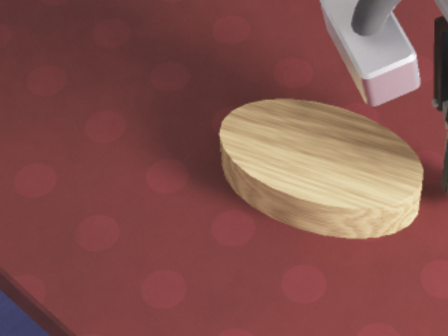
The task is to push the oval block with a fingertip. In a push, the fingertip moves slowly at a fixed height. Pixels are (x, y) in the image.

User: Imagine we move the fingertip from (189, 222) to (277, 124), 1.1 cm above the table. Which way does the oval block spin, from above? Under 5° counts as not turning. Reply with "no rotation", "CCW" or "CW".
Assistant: CW
